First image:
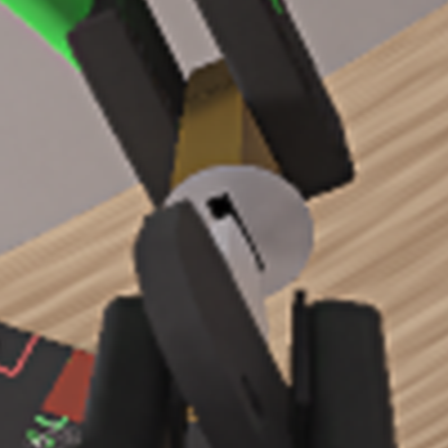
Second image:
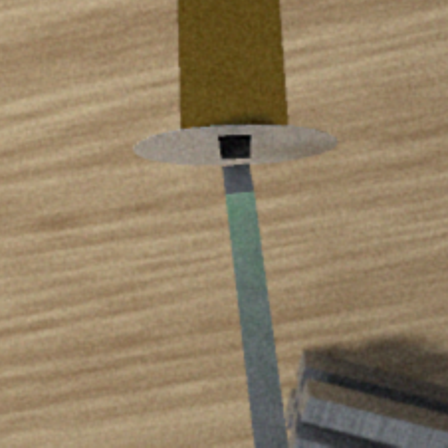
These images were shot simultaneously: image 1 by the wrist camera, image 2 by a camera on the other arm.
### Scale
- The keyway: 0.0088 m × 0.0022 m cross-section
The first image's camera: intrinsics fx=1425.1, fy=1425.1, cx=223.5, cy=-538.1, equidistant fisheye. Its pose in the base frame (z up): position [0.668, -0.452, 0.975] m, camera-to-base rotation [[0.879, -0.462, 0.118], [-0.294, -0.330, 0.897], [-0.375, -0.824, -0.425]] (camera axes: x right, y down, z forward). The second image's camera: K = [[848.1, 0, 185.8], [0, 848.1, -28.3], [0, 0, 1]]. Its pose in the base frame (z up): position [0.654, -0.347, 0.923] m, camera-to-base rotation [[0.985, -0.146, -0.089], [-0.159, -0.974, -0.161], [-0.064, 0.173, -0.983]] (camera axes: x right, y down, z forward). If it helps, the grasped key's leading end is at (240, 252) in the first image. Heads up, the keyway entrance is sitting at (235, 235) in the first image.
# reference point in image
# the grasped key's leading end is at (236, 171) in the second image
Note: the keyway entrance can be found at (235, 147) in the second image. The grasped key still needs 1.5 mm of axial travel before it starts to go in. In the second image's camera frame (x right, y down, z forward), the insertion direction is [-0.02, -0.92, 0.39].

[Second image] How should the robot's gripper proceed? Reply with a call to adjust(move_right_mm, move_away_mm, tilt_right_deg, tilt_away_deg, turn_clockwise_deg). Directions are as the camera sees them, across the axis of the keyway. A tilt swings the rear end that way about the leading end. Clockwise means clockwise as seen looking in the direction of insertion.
adjust(0.0, -1.3, -4, 10, 0)
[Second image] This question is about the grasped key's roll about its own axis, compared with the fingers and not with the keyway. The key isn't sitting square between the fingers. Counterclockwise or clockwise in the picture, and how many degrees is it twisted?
Counterclockwise, 25.9°
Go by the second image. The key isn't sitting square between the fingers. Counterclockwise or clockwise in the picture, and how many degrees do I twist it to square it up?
Clockwise, 25.9°
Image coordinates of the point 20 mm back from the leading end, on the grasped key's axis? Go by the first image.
(237, 309)
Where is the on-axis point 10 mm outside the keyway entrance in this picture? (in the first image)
(233, 279)
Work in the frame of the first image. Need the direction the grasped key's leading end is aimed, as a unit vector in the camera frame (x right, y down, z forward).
[0.02, 0.31, 0.95]
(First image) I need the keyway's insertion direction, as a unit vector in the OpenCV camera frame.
[0.02, 0.13, 0.99]
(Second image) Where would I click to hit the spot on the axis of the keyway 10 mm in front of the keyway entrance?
(242, 297)
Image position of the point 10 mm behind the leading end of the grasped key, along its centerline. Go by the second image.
(254, 318)
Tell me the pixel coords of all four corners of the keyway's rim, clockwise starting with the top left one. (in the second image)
(217, 134), (251, 133), (250, 157), (221, 158)
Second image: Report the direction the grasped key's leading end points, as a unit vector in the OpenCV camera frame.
[-0.09, -0.84, 0.54]
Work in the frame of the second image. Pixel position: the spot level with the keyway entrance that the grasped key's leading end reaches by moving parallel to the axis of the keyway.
(235, 150)
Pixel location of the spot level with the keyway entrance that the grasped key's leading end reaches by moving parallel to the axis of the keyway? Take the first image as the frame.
(240, 246)
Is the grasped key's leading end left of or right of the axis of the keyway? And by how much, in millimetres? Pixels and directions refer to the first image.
0.5 mm right
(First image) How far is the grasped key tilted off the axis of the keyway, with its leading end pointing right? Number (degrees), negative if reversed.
0.3
